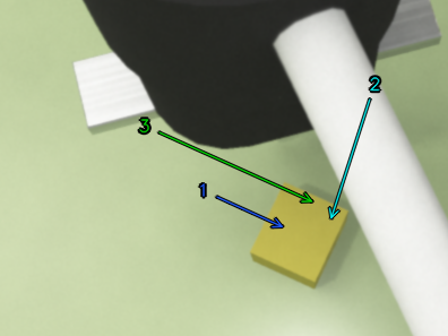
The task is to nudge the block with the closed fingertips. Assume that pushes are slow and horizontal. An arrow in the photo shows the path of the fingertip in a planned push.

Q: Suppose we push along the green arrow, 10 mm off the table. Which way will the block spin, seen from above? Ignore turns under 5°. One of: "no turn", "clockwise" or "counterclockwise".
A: clockwise
